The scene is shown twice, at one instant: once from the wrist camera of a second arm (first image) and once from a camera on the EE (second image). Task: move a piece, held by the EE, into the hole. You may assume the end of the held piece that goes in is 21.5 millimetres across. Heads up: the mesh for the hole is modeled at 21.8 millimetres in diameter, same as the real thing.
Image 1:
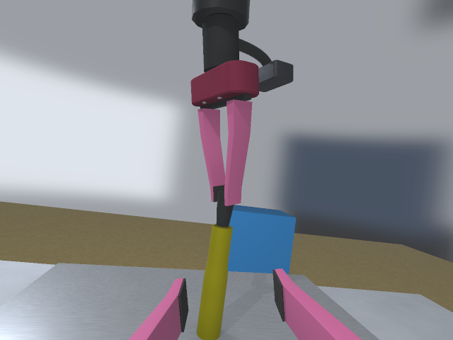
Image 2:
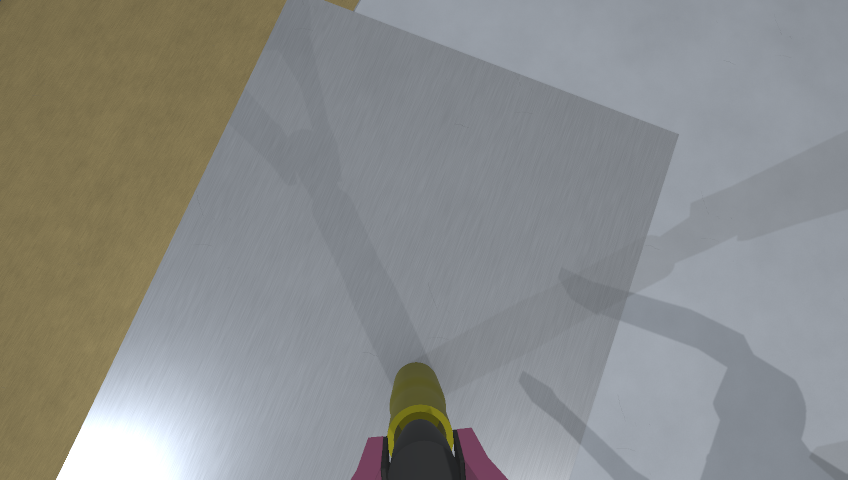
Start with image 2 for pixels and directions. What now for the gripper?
It's lined up and straight, so slide it straight in.
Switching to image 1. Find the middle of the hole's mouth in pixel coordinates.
(222, 226)
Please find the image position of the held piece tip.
(222, 225)
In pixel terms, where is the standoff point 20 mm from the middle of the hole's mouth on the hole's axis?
(224, 211)
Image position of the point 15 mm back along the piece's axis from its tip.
(224, 214)
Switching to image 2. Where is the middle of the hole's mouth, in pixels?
(420, 439)
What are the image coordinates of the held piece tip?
(420, 440)
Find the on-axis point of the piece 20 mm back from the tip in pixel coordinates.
(421, 455)
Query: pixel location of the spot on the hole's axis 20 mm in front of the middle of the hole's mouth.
(421, 454)
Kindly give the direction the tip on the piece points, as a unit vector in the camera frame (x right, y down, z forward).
[-0.03, 0.15, 0.99]
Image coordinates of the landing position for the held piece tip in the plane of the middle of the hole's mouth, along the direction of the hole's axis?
(420, 439)
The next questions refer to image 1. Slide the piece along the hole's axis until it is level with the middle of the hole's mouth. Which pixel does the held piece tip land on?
(222, 226)
